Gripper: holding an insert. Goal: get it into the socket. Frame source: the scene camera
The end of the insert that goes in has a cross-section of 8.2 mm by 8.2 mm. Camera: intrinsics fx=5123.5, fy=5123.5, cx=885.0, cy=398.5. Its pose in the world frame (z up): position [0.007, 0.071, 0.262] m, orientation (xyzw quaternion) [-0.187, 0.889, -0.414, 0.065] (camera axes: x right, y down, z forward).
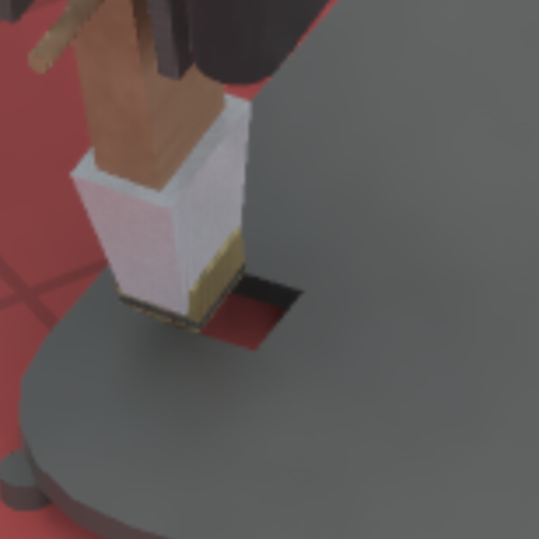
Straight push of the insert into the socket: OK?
Not yet. Tilt the insert's rear end 3 degrees right and 8 degrees away from the camera, pivoting on its tip. Move the insert 4.2 mm right and 1.0 mm away from the camera. Then guide it straight in.
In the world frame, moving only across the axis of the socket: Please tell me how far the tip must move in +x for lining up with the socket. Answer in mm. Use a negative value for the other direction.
-3.1
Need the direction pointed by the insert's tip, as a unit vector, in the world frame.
[0.03, -0.15, -0.99]
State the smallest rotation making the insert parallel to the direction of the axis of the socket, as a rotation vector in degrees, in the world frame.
[9, 1, 0]
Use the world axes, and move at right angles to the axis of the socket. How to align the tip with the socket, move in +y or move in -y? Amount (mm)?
-y, 3.0 mm
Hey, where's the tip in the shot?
(187,312)
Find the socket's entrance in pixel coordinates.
(233,306)
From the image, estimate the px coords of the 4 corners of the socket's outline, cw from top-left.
(212,263), (304,291), (255,351), (162,322)
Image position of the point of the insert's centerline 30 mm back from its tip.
(152,78)
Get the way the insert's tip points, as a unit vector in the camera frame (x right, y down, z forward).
[0.00, 0.65, 0.76]
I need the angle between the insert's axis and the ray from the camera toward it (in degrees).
42 degrees
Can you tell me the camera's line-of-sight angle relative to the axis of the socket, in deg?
51 degrees
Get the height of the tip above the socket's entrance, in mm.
0.5 mm
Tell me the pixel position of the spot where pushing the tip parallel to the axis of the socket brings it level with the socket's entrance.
(187,316)
